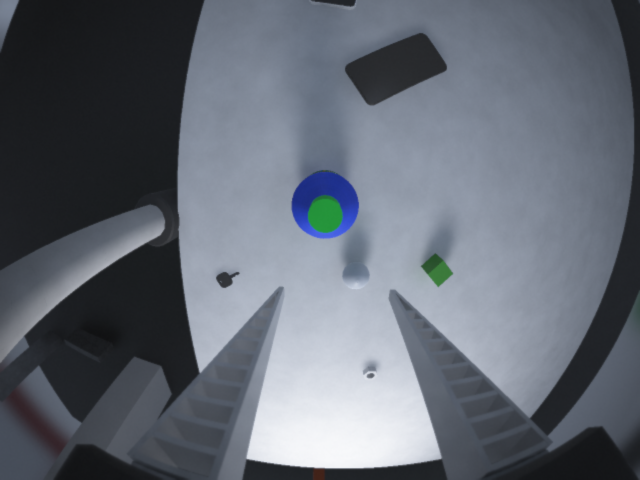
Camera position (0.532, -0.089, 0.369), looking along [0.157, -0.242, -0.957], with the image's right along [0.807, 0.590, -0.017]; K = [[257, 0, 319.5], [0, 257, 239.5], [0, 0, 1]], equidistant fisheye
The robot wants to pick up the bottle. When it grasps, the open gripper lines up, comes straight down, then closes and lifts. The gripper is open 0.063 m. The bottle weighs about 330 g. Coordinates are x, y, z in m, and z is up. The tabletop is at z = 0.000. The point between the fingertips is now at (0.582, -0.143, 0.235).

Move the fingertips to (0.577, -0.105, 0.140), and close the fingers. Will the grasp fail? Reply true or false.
true
